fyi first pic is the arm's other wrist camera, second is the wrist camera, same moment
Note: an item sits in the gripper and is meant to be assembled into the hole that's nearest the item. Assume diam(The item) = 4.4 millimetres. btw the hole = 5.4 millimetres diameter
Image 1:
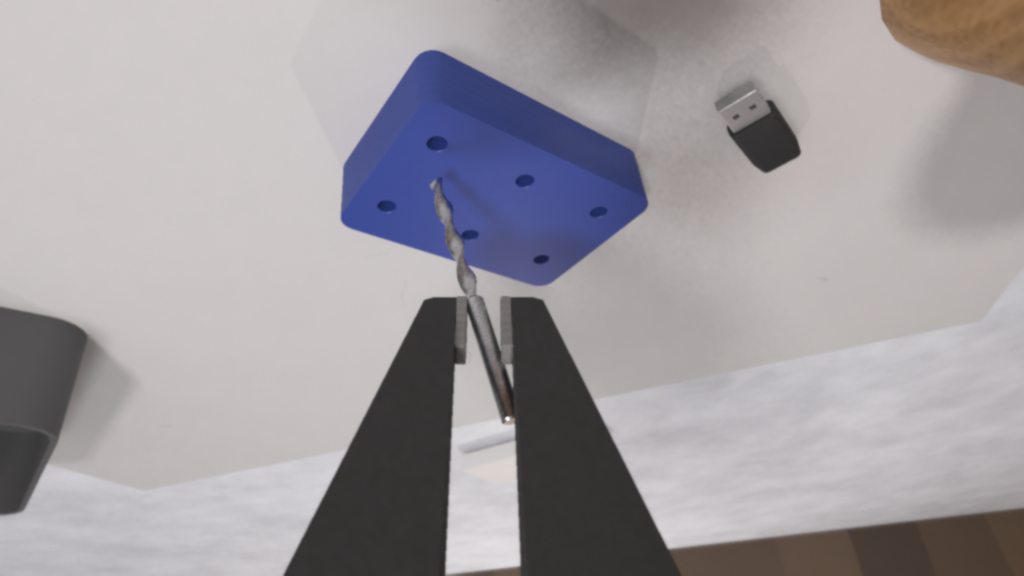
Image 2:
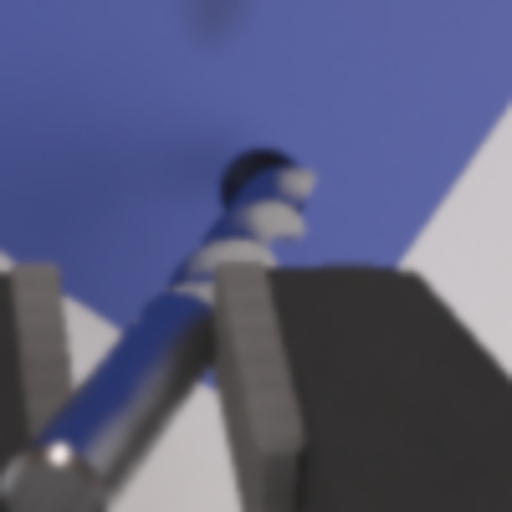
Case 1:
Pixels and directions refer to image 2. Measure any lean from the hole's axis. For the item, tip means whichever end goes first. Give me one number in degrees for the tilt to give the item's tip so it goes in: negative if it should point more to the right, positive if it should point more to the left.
+11.3°
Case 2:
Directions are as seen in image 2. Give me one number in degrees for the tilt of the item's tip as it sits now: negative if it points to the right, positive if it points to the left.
-11.3°
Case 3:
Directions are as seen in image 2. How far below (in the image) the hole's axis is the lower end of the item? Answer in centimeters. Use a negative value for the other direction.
-0.19
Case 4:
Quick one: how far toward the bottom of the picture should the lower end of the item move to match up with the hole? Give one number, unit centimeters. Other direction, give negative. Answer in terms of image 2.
0.19
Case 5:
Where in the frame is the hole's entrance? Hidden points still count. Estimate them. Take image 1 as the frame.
(437, 144)
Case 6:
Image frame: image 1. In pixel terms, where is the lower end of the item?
(436, 182)
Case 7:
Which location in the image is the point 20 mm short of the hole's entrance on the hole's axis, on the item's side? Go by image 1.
(440, 202)
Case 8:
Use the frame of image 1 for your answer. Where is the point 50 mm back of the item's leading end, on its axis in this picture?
(489, 350)
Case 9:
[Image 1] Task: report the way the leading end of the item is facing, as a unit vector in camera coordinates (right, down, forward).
[-0.29, -0.81, 0.50]
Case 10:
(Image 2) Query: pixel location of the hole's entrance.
(262, 190)
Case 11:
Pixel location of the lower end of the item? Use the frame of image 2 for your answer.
(285, 194)
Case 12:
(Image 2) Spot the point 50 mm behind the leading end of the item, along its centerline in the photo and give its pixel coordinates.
(129, 399)
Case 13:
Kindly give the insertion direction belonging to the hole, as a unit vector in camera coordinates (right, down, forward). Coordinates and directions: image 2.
[-0.01, -0.18, 0.98]
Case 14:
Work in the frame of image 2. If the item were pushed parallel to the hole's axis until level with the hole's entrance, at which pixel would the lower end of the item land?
(274, 161)
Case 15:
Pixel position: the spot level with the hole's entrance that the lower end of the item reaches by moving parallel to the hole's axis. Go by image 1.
(434, 149)
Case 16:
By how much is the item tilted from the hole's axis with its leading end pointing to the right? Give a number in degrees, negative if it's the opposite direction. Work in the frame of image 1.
-11.3
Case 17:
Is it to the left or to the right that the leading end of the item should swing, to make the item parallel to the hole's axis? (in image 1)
Right
